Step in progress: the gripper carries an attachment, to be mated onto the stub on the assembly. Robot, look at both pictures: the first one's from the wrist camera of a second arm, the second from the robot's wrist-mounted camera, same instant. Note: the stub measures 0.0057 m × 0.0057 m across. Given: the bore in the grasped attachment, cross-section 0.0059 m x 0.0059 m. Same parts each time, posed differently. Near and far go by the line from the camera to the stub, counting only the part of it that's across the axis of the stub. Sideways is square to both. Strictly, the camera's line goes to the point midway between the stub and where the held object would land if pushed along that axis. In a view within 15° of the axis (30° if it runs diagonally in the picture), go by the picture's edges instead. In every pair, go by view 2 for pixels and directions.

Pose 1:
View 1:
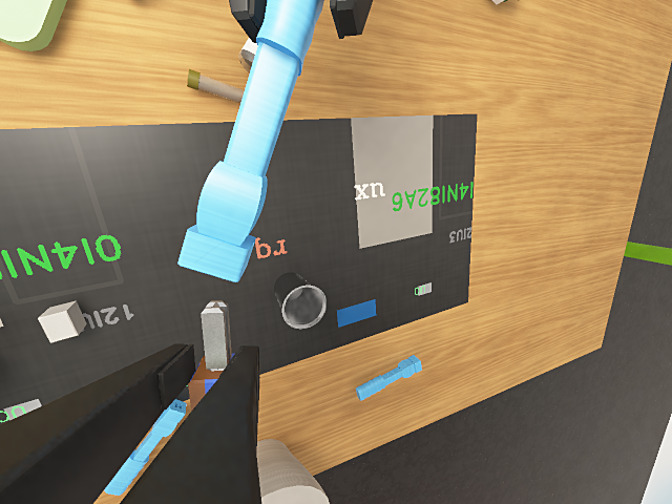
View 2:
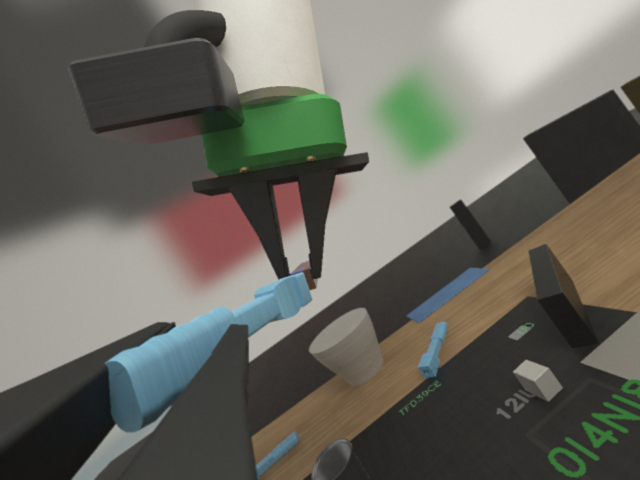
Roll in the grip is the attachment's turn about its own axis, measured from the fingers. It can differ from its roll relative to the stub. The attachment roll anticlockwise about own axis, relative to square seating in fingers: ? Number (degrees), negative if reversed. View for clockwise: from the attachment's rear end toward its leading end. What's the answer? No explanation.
+21
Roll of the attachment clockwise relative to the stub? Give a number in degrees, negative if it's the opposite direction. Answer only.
-1
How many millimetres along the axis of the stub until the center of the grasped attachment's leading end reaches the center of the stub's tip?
11 mm

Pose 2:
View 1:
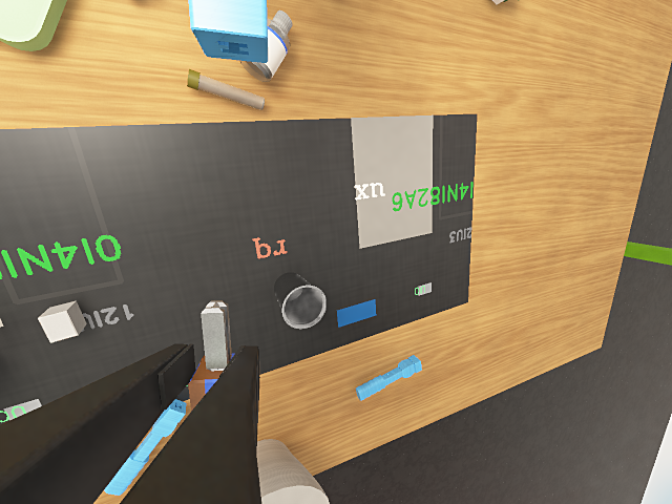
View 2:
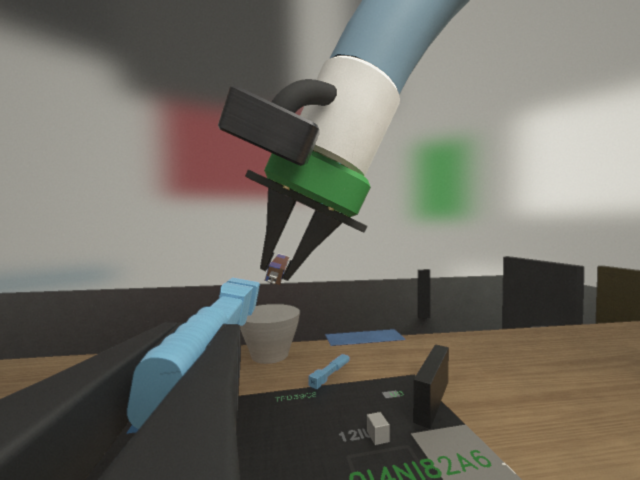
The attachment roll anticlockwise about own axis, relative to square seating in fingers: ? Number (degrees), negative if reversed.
-10
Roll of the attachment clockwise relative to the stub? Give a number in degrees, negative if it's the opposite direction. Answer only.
-5
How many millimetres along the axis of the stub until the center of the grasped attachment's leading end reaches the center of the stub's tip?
62 mm

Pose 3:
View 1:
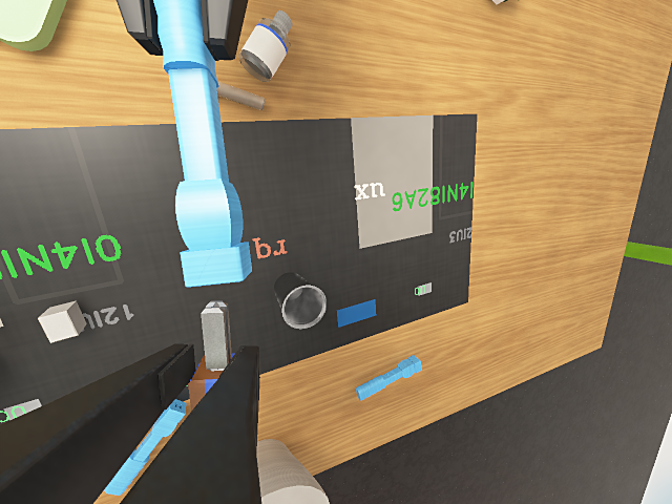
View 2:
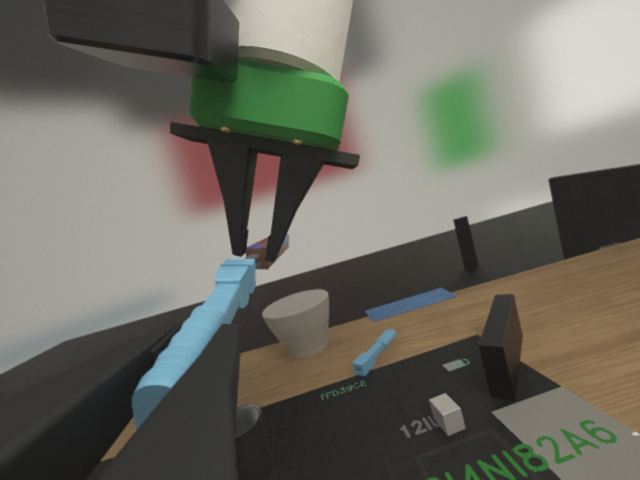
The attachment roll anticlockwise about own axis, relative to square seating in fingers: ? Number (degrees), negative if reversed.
0
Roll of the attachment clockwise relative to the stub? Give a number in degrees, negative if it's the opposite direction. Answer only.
0
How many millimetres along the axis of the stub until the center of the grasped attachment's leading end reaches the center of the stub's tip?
7 mm

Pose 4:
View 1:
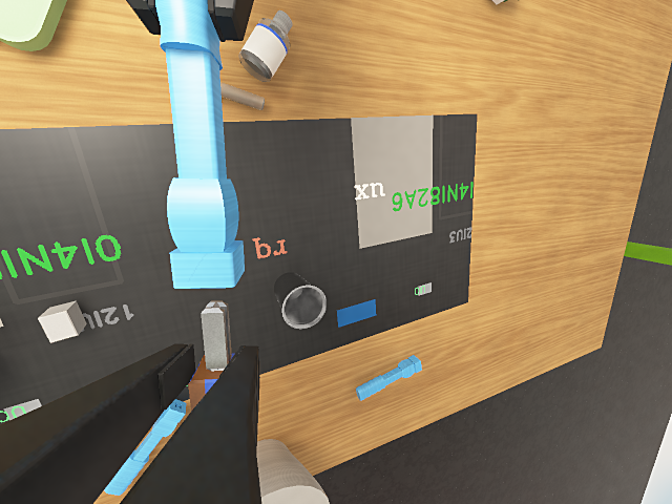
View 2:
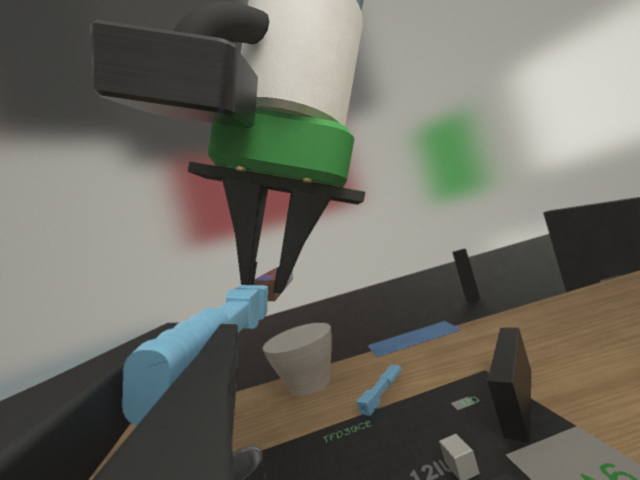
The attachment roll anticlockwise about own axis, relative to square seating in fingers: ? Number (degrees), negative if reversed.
0
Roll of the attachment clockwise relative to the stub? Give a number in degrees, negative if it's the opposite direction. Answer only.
0
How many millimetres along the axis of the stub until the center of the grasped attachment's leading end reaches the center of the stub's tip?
7 mm

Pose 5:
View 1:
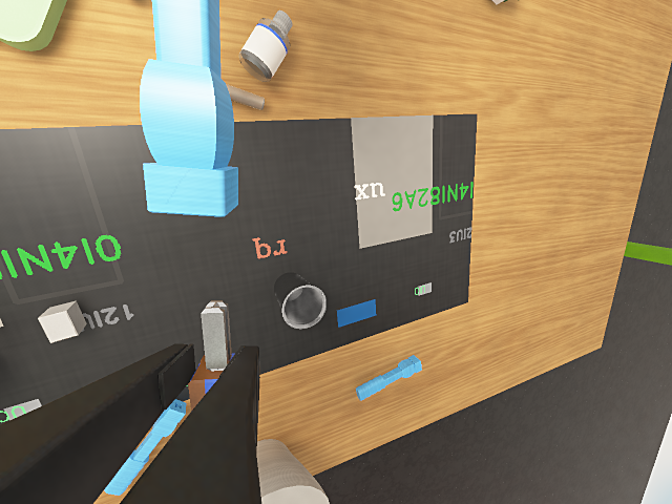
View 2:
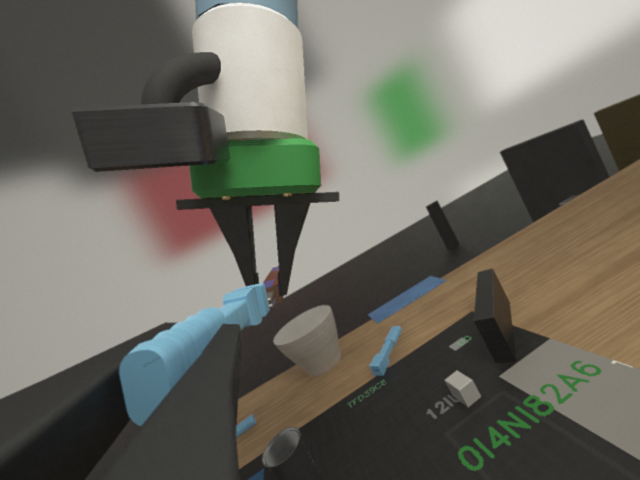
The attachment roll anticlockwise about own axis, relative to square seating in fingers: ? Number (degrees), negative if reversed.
+14
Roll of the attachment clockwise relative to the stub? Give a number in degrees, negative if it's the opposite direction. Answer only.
0
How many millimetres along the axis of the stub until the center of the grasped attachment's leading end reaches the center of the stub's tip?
27 mm

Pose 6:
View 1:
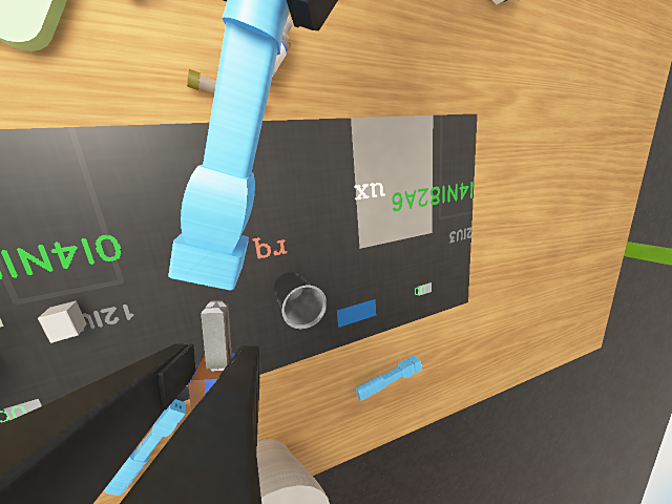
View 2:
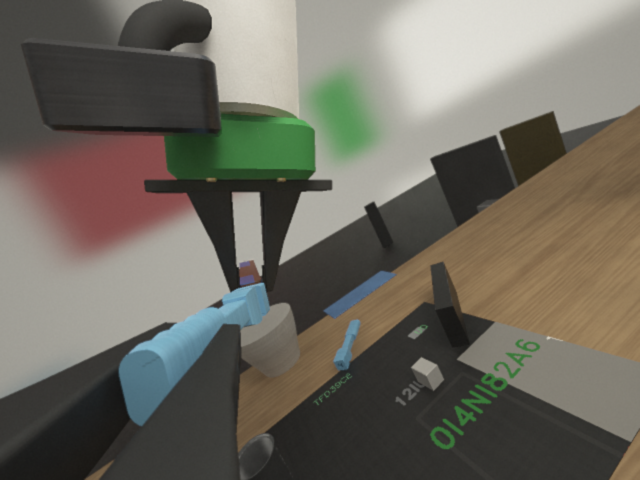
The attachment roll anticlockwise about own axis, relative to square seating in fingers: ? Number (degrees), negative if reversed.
+15
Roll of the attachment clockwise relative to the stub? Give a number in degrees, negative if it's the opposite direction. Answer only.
-2
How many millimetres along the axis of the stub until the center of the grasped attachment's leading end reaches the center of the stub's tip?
11 mm
